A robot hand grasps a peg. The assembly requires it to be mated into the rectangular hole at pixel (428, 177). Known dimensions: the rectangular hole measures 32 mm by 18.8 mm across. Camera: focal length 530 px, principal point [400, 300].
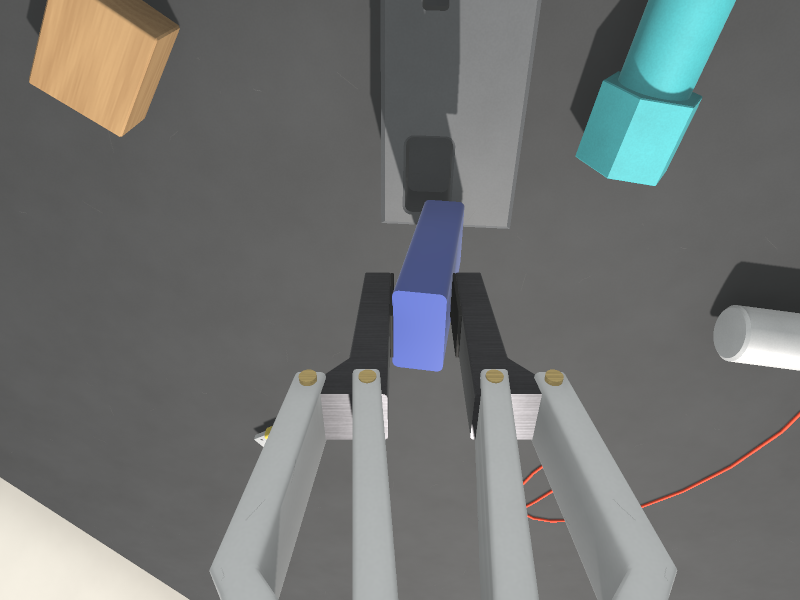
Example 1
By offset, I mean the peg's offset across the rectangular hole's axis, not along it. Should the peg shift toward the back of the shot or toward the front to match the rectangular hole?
Toward the front

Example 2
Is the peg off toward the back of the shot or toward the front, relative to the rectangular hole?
Toward the back

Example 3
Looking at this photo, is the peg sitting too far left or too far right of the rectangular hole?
It's sitting too far right.

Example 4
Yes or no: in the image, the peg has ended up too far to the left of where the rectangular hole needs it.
No

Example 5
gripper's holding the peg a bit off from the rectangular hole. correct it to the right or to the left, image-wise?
to the left

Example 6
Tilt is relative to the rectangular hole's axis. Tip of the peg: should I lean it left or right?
Left.

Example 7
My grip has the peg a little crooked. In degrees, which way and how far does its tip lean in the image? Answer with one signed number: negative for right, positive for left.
-6°
